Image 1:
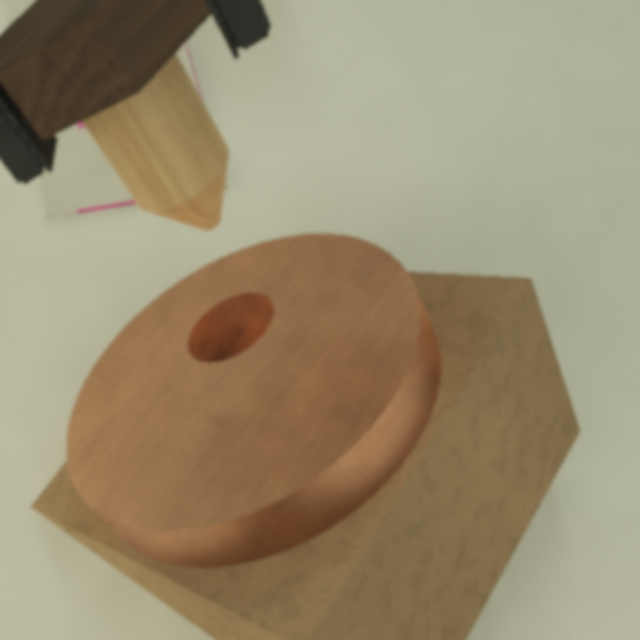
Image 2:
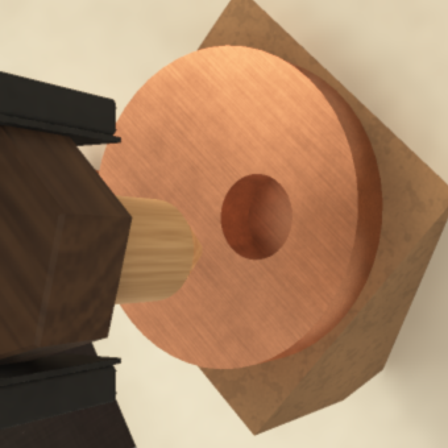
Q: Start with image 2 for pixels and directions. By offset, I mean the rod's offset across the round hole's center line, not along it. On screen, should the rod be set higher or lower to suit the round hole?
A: higher
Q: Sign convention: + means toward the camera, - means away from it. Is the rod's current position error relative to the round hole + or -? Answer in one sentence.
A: The error is +.
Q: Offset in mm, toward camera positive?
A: 1.5 mm
